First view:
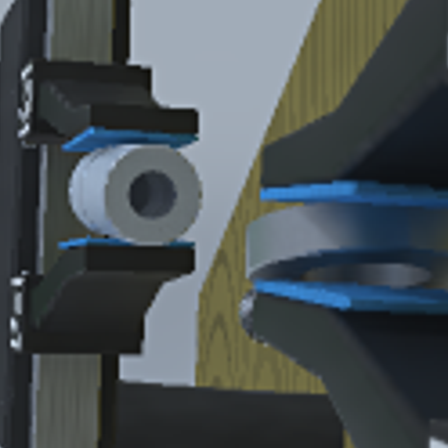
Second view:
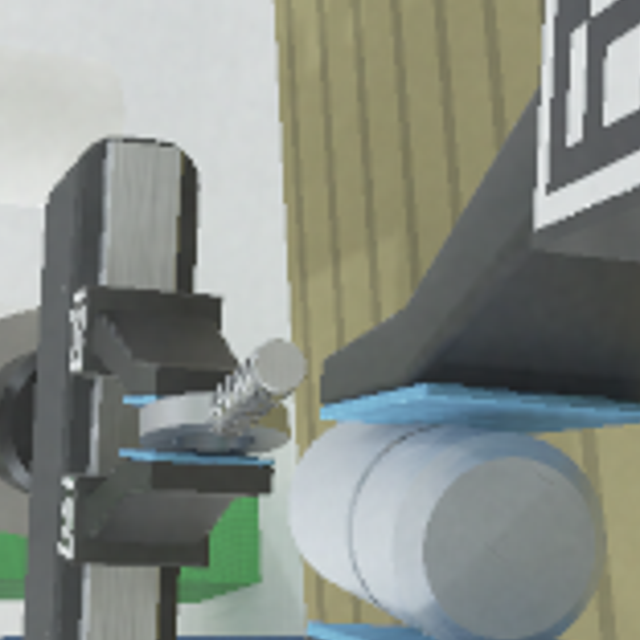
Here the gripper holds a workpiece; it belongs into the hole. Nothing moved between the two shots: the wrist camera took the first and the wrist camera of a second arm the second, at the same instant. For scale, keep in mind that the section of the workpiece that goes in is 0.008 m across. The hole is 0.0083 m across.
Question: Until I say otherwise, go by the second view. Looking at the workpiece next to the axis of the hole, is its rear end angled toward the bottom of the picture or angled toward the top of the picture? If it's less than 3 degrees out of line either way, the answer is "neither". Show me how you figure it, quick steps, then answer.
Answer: Tip at [280, 365]
30 mm back along its center line: [223, 417]
If it were straight, that would be at [235, 364]
The difference has a component of 54.6 px toward the bottom of the picture
At about 6.37 px/mm, that's 54.6 / 6.37 = 8.6 mm
Its rear end leans asin(8.6 / 30) = 17° that way, so its tip points toward the top of the picture
Answer: Down

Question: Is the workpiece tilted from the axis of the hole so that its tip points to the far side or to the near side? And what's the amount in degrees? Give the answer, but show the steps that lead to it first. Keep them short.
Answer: Tip at [280, 365]
30 mm back along its center line: [223, 417]
If it were straight, that would be at [235, 364]
The difference has a component of 4.5 px to the near side
At about 6.29 px/mm, that's 4.5 / 6.29 = 0.7 mm
Its rear end leans asin(0.7 / 30) = 1° that way, so its tip points to the far side
Answer: Far side, 1 degree

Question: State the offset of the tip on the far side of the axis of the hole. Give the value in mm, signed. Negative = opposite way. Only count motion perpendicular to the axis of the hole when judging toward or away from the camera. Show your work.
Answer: The second view: tip at [280, 365], hole at [373, 503]
The first view: tip at [267, 315], hole at [152, 195]
Let g be the gap along the axis, d the offset away from the second view's camera, and s the offset downward in the second view
s ≈ -13.9 mm
In the second view it looks 17.8 mm out along the axis: 0.31 g - 0.94 d - 0.15 s = 17.8
In the first view it looks 16.3 mm out along the axis: 0.23 g + 0.96 d - 0.14 s = 16.3
Solving: g = 55.6 mm, d = 1.6 mm
Answer: 1.6
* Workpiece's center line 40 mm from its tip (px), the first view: [378, 244]
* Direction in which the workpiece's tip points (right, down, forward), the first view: [-0.24, 0.29, 0.93]
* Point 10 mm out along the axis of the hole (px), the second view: [344, 494]
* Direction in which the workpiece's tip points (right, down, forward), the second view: [0.30, -0.23, -0.93]
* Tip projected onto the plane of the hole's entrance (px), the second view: [411, 367]
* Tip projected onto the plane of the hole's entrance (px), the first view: [164, 276]

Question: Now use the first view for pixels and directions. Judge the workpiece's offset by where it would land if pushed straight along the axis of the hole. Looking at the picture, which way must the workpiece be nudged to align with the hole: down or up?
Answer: Up

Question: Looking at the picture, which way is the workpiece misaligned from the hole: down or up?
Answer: Down

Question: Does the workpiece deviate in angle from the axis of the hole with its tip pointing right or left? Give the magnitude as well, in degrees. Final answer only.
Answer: Right, 2 degrees
